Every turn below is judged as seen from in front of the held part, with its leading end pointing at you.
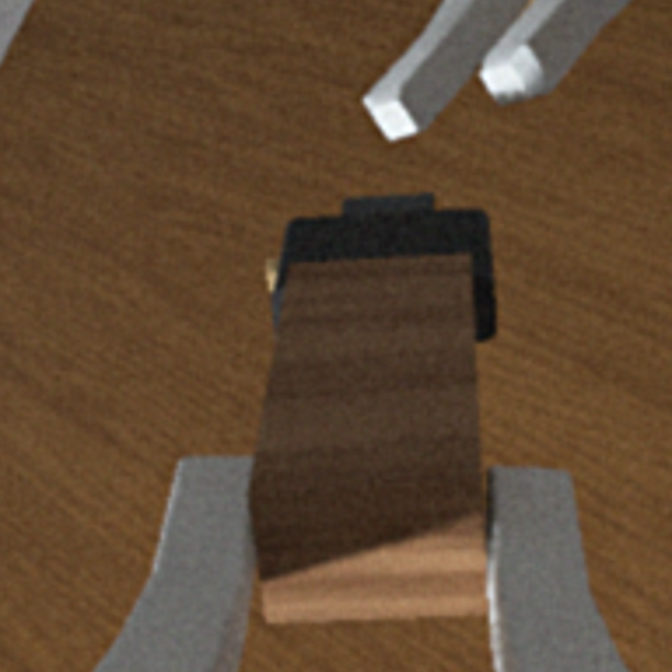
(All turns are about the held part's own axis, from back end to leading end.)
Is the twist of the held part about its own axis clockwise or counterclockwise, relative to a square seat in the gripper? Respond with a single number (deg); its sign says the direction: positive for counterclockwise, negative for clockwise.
-6

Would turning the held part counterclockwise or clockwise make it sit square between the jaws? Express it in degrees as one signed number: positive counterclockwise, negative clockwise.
6
